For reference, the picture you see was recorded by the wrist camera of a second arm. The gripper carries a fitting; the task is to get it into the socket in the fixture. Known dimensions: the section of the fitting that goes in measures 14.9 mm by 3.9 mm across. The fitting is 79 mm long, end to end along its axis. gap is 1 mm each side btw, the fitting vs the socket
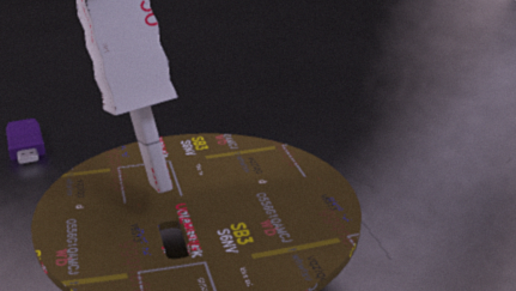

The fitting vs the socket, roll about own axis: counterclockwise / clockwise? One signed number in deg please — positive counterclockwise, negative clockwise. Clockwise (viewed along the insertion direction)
6

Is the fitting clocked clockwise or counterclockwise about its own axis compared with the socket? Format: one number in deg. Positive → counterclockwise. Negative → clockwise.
6

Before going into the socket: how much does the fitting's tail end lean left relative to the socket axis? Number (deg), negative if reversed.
11

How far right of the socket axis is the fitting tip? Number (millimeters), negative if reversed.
-2.2

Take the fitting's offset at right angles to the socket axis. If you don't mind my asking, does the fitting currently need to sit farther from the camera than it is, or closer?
closer

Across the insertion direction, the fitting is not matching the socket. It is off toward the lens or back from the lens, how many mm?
Back from the lens, 13.6 mm.

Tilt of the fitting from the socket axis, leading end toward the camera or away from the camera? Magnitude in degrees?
Toward, 18°

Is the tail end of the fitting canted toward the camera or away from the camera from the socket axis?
Away

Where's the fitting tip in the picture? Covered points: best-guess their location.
(161, 186)

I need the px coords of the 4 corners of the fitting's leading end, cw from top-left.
(150, 184), (162, 180), (173, 188), (159, 193)

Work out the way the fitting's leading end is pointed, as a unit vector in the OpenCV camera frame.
[0.26, 0.96, 0.06]

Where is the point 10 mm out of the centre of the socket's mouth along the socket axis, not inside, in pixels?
(171, 204)

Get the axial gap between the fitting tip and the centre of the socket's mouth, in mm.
7.3 mm

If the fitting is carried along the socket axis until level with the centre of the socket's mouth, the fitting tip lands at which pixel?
(163, 209)
